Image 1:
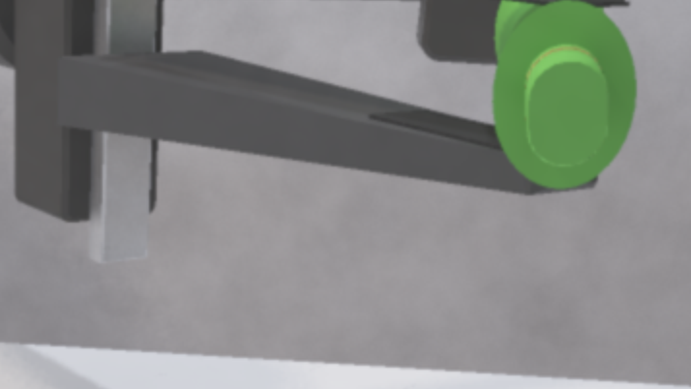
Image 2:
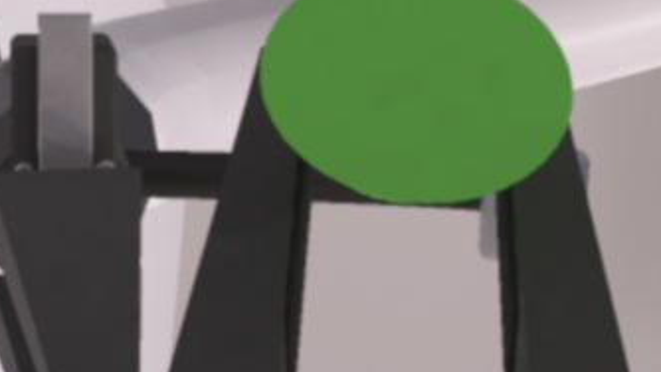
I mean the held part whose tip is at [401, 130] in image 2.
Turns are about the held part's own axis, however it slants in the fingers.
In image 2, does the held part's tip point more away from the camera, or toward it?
away

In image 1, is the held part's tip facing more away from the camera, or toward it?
toward

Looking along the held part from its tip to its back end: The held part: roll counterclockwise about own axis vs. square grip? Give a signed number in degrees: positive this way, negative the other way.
8

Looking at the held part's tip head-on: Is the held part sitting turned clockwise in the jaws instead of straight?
no

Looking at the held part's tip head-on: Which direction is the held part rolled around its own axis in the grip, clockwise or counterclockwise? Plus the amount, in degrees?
counterclockwise, 8°

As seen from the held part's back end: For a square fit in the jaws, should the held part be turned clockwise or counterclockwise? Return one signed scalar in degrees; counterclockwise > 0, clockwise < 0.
8
